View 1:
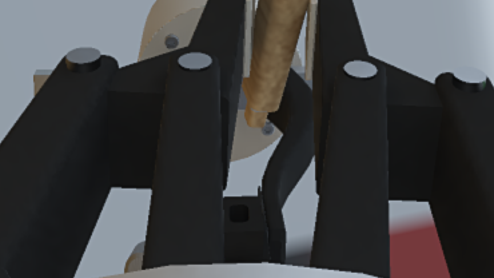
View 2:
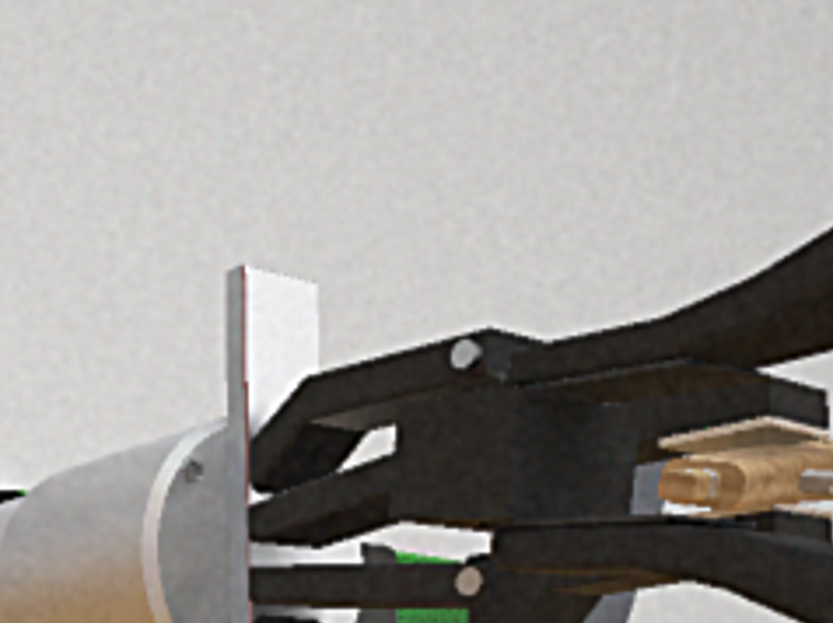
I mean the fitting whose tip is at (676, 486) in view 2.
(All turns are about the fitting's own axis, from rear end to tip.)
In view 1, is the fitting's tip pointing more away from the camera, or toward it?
away

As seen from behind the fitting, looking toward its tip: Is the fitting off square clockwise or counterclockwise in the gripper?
counterclockwise

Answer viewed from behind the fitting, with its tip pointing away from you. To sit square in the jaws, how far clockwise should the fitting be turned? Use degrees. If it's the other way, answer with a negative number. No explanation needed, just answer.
+17
